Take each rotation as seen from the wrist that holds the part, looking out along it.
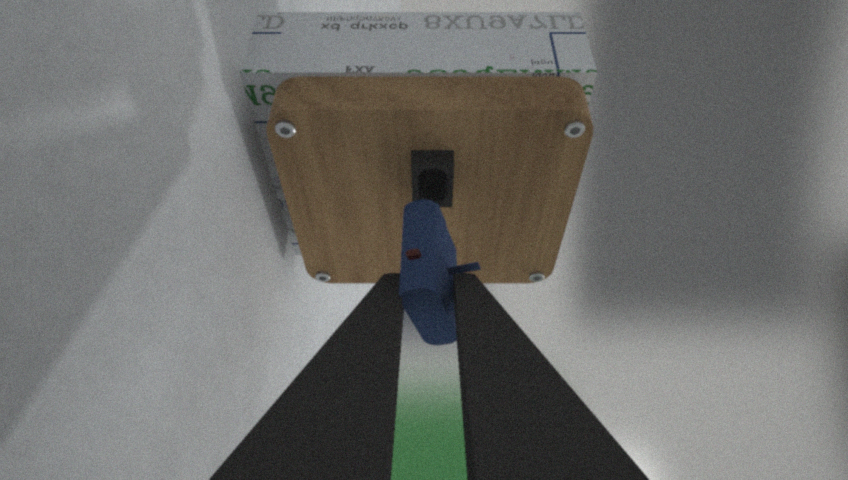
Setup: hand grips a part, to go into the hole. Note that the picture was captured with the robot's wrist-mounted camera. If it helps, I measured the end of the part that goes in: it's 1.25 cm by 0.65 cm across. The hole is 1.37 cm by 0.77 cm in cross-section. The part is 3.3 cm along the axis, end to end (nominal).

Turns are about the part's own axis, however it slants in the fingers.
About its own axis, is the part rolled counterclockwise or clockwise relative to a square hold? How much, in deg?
17° counterclockwise
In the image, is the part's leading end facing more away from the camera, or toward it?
Away
